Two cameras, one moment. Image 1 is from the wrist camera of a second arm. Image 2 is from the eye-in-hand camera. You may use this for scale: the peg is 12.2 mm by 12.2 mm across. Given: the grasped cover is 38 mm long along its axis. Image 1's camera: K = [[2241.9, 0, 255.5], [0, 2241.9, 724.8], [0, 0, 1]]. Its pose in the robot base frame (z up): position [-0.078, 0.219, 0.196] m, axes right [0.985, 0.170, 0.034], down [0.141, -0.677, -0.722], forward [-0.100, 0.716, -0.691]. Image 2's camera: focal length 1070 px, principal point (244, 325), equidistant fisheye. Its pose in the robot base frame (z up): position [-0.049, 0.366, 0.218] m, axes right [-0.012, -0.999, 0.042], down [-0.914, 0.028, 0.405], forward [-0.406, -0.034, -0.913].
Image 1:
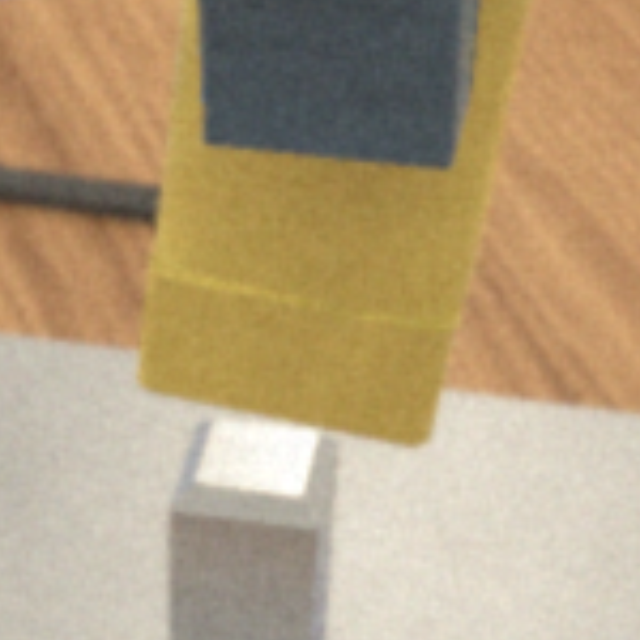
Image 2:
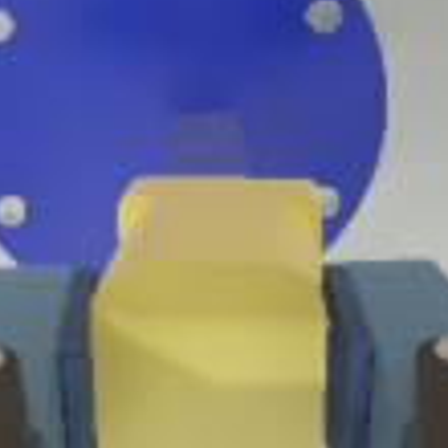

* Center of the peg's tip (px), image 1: (256, 457)
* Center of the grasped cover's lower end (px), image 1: (304, 346)
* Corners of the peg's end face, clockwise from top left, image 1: (214, 419), (316, 433), (300, 495), (195, 481)
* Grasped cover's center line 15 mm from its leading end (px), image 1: (332, 170)
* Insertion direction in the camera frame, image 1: [-0.03, 0.72, 0.69]
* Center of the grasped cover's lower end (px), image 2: (223, 268)
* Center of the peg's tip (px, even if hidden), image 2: (210, 261)
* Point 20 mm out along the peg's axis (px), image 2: (212, 321)
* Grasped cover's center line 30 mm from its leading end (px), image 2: (212, 357)
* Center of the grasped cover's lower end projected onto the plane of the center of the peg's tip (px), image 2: (221, 235)
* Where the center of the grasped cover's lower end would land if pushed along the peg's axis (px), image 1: (297, 473)
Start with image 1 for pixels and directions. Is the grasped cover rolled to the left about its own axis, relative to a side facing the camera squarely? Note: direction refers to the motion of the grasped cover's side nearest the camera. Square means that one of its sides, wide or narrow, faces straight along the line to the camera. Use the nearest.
Yes
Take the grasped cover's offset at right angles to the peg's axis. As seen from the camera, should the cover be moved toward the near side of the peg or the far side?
far
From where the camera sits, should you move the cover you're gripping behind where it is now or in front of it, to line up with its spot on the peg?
Behind
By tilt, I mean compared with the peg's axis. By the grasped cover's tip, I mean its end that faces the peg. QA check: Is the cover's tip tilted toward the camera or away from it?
The tip is tilted 3° toward the camera.
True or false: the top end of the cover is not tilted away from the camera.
False
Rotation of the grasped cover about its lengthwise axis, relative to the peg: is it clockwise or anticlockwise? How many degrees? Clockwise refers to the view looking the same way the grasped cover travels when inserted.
Clockwise, 1°
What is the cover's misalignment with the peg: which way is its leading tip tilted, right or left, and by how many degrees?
Left, 5 degrees
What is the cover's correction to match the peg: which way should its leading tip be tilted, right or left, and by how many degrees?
Right, 5 degrees
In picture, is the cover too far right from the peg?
Yes
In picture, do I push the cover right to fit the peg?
No
